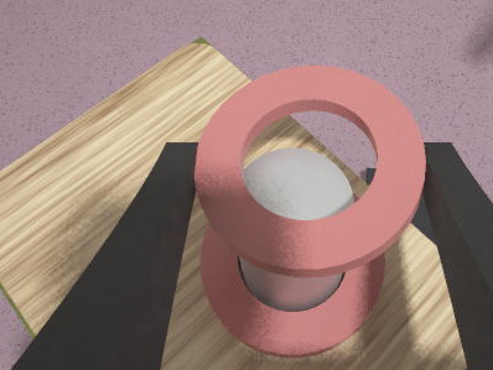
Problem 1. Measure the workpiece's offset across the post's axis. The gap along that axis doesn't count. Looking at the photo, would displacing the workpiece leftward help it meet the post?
Yes
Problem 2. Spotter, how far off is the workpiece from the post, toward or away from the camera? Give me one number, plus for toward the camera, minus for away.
-5.0 mm
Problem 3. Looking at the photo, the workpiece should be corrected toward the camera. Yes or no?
Yes
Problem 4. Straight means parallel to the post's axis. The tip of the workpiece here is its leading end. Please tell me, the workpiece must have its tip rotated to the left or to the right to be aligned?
To the left.
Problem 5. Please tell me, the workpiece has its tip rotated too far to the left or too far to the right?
Too far to the right.
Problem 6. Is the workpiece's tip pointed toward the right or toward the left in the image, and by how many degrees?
Toward the right, 5°
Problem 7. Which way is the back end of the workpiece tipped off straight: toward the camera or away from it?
The back end is tipped away from the camera.
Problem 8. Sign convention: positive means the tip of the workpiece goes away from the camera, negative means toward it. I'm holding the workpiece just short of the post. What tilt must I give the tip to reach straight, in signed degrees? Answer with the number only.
3
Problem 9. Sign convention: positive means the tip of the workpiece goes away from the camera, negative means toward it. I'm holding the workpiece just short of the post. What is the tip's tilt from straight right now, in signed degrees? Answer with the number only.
-3
